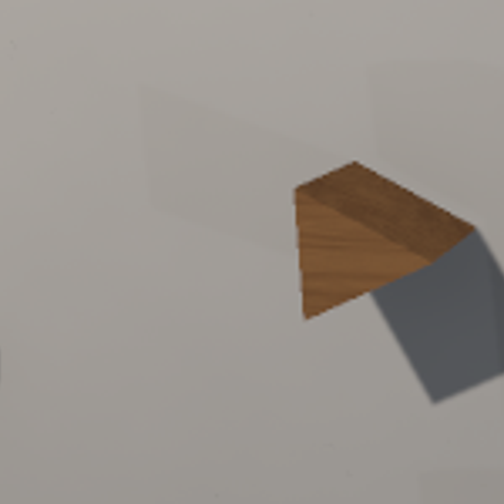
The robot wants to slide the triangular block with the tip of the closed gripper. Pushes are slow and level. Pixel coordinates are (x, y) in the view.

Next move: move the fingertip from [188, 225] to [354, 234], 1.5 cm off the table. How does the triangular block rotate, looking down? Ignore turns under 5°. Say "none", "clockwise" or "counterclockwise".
none
